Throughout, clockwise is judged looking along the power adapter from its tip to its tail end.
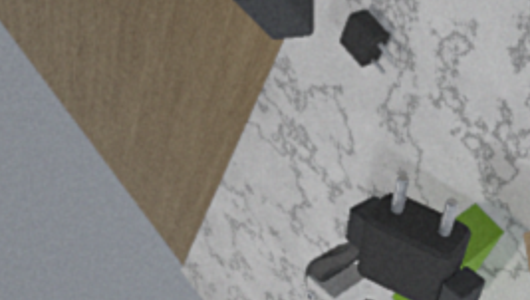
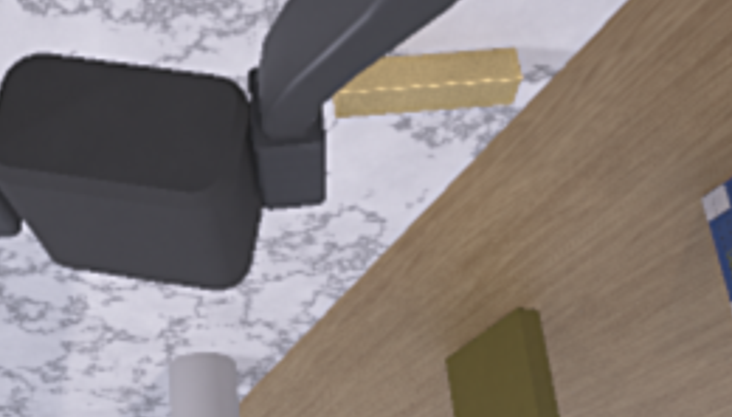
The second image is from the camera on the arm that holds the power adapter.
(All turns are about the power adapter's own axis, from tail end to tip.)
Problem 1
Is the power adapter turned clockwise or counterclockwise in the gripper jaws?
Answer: Counterclockwise
